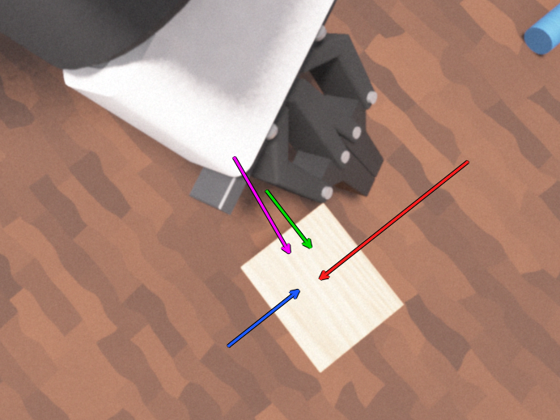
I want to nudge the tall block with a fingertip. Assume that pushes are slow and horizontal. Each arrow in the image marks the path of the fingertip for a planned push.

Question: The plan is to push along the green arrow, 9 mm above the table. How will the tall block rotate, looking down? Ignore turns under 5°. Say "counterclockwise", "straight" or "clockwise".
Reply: clockwise
